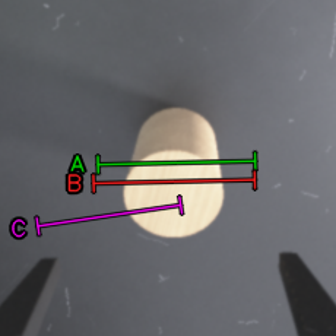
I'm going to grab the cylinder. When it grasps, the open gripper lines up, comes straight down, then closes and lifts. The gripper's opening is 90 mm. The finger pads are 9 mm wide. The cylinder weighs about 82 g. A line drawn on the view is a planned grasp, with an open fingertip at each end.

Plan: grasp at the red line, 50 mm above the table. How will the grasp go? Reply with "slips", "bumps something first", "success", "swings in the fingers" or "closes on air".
success
